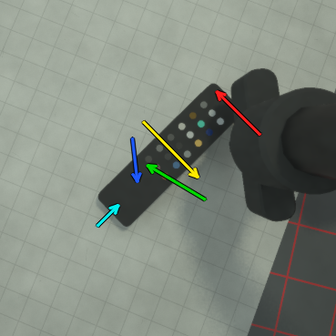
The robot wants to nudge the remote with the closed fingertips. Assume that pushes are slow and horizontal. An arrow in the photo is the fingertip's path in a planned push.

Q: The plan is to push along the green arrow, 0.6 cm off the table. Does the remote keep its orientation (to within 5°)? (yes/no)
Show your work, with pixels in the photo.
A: The push goes from (204, 199) to (148, 165).
In the photo, it goes mostly left.
The center of mass is at (169, 153).
The push's line passes below the center of mass.
Pushing left, below the center of mass, turns it clockwise.
Answer: no
